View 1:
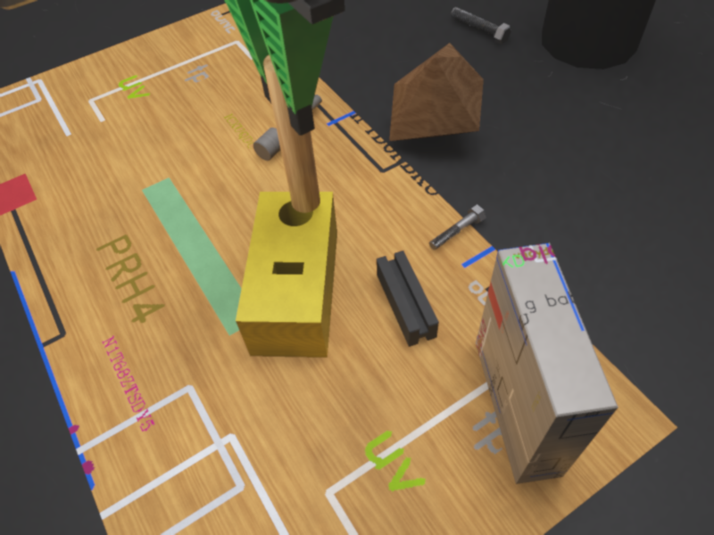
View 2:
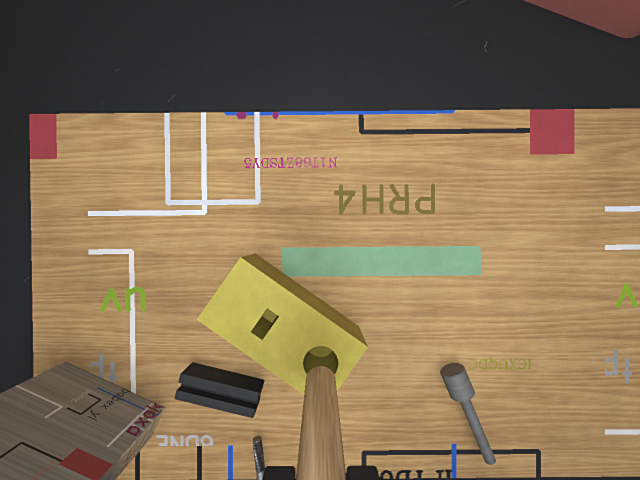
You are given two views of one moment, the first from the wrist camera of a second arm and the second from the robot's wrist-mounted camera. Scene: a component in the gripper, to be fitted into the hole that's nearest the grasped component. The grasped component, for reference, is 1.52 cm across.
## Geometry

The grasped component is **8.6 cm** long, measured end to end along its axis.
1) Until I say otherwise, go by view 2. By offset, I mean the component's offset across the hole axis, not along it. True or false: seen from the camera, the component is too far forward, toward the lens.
False
